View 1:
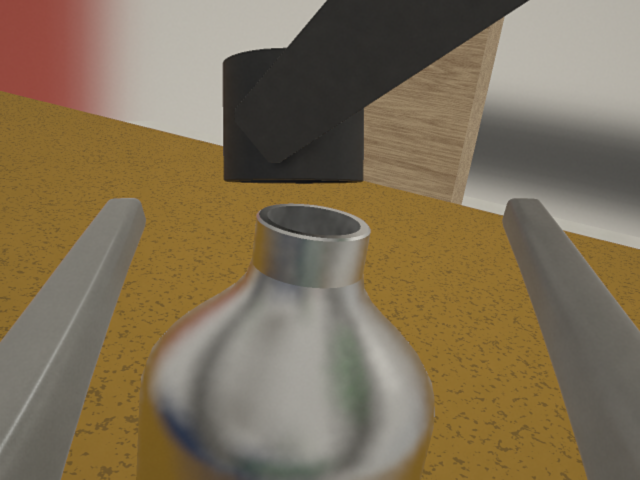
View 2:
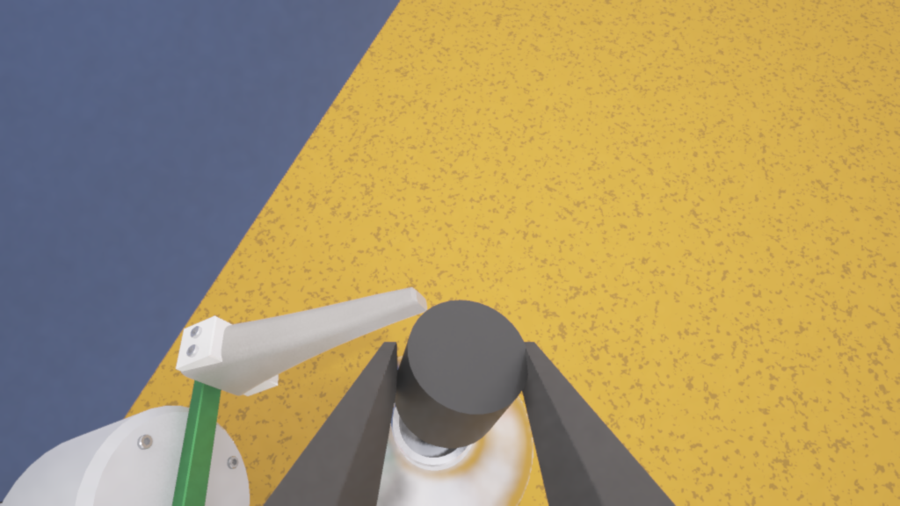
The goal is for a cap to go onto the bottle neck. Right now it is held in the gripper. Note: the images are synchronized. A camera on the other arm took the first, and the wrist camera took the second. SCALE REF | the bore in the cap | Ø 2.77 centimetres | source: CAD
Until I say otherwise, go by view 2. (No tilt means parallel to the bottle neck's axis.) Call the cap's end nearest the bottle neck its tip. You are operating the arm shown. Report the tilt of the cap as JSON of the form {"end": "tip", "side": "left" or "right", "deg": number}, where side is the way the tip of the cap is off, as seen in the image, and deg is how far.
{"end": "tip", "side": "left", "deg": 13}
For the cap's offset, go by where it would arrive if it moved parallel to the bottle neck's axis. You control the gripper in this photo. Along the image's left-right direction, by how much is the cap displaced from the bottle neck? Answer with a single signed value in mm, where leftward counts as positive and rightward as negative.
-4.0 mm
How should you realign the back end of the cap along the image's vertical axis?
Tilt it down
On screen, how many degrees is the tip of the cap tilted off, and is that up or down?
10°, down
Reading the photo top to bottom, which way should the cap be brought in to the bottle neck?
Toward the bottom
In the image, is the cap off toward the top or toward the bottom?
Top
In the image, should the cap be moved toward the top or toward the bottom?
Bottom
